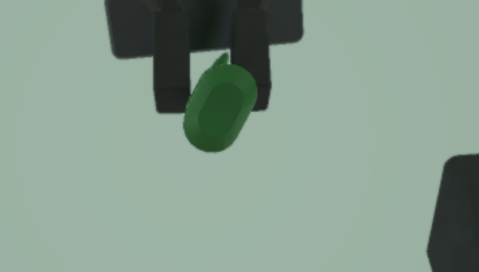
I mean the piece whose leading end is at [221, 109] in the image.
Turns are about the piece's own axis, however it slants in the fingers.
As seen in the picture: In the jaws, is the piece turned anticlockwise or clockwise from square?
Clockwise
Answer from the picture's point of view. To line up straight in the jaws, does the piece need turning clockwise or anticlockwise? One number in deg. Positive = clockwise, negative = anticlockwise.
-30
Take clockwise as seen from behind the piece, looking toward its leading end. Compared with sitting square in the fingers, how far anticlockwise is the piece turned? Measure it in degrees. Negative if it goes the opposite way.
30
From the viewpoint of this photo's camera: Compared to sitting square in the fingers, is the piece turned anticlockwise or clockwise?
Clockwise
